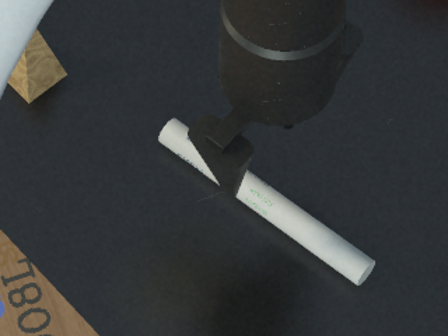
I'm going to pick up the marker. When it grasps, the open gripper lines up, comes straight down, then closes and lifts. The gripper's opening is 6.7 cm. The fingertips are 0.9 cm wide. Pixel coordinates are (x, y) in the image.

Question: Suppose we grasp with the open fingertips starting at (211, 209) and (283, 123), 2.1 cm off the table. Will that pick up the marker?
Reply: No
